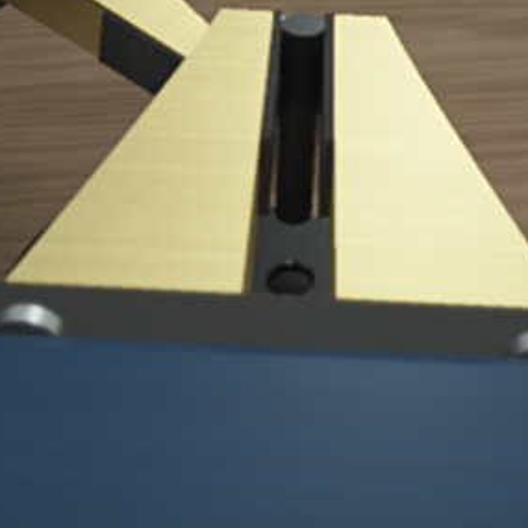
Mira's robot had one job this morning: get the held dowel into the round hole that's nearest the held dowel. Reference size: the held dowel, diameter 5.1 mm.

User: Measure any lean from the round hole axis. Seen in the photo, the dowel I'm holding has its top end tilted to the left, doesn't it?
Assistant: No

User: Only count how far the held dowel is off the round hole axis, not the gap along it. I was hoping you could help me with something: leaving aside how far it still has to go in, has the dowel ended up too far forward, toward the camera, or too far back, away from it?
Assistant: back

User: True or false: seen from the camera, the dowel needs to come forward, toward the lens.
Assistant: True

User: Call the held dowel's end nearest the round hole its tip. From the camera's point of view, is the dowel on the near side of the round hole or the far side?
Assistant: The far side.

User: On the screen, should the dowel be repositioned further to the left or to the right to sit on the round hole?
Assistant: It should be repositioned further to the left.

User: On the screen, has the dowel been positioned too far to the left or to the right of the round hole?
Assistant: It has been positioned too far to the right.

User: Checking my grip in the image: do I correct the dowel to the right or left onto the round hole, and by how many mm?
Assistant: Left, 1 mm
